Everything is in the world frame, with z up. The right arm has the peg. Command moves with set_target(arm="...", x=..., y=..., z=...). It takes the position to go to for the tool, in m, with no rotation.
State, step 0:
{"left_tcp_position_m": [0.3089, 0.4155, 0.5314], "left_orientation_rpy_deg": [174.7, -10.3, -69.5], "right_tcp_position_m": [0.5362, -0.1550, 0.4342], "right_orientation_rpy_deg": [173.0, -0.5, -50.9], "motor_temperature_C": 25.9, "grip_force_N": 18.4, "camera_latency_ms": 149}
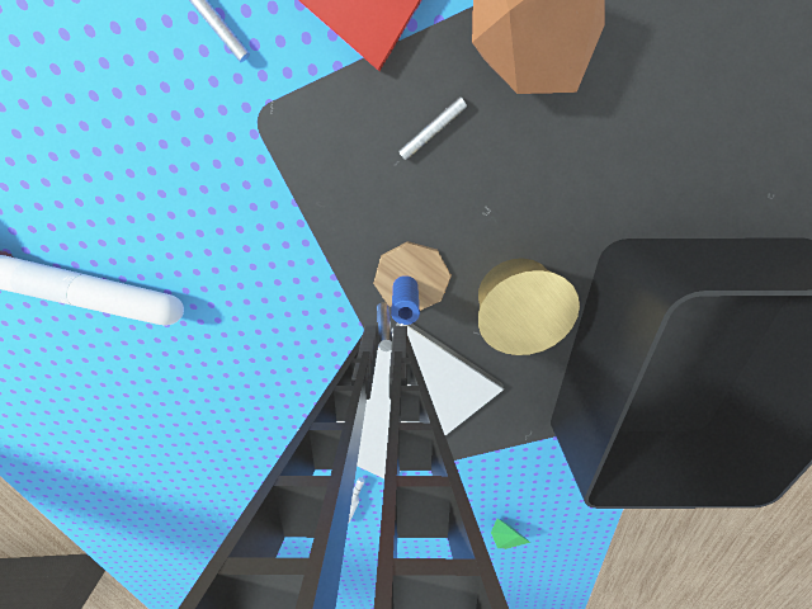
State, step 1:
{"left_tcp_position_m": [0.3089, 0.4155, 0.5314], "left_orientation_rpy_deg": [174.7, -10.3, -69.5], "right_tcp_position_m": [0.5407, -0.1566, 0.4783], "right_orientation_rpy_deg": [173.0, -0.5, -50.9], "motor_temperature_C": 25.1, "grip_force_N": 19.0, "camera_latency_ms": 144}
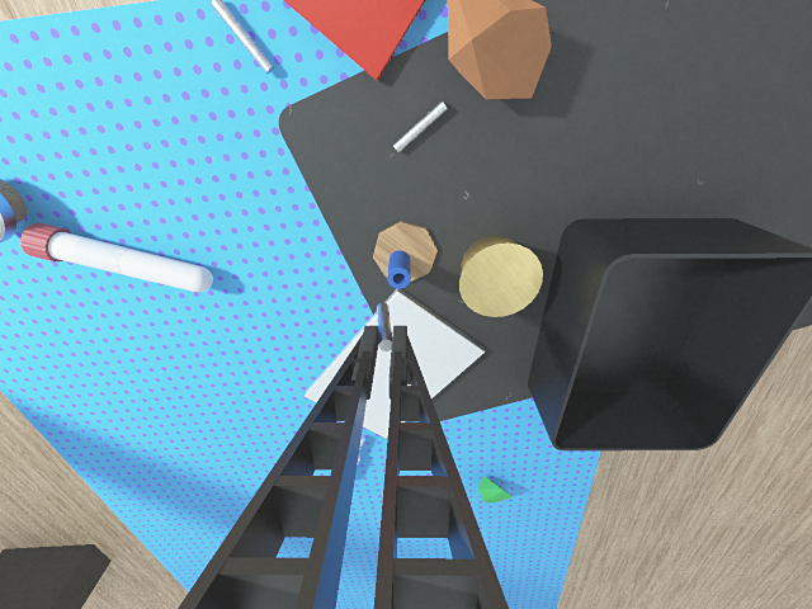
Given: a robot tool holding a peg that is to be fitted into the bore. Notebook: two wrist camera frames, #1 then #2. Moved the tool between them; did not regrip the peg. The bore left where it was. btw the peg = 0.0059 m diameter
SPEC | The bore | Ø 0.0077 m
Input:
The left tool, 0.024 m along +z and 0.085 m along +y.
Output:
set_target(arm="left", x=0.3089, y=0.5005, z=0.5554)
